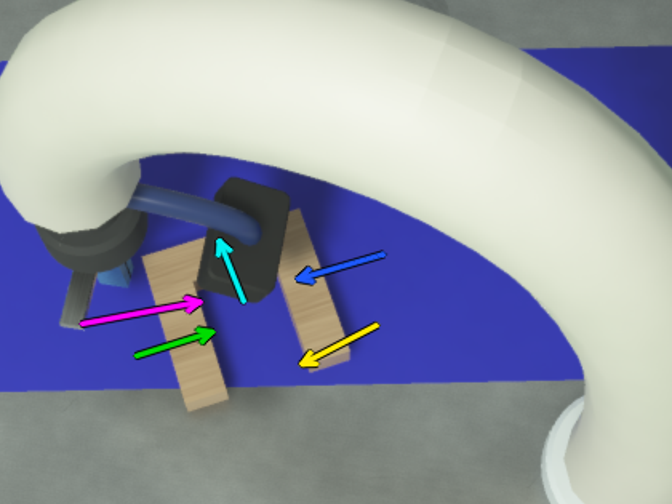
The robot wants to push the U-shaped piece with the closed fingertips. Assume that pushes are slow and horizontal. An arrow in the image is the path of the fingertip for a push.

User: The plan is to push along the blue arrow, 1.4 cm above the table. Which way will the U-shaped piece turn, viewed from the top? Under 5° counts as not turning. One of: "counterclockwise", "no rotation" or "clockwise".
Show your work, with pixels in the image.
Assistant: The push goes from (383, 254) to (298, 279).
In the image, it goes mostly left.
The center of mass is at (241, 297).
The push's line passes through the center of mass.
Pushing left, through the center of mass, slides it with almost no turn.
Answer: no rotation
